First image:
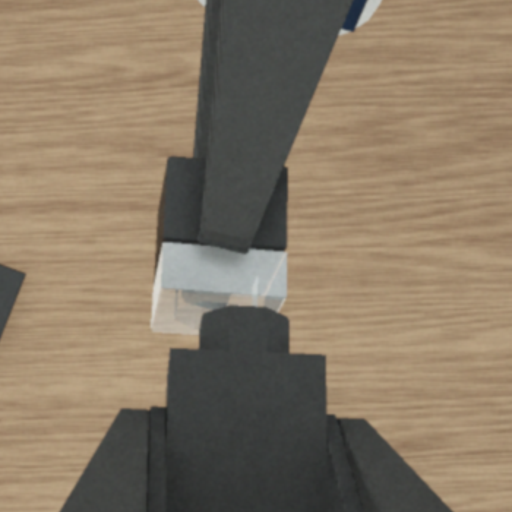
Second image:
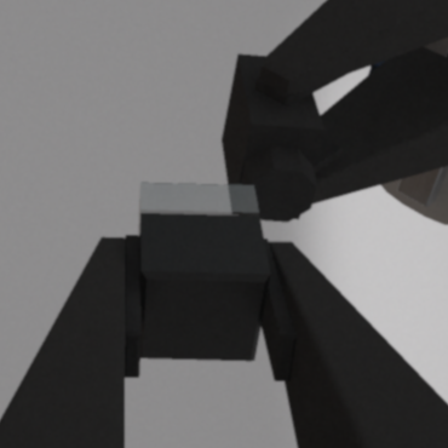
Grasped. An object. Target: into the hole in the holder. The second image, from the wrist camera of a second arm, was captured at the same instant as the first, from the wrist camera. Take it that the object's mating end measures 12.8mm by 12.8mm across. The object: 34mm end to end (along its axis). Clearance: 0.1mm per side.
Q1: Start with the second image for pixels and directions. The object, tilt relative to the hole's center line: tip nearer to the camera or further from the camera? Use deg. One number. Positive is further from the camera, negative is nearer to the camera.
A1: 1
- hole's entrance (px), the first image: [215, 316]
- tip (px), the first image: [243, 320]
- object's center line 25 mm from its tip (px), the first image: [241, 487]
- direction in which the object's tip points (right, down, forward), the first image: [0.04, -0.96, 0.29]
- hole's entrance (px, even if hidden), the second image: [192, 226]
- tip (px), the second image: [281, 196]
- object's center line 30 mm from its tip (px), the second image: [262, 109]
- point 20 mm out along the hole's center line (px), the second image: [187, 162]
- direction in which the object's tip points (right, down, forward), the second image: [-0.01, 0.64, -0.77]
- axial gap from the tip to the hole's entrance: 7 mm
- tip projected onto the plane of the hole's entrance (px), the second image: [286, 219]
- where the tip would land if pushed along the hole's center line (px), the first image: [244, 278]
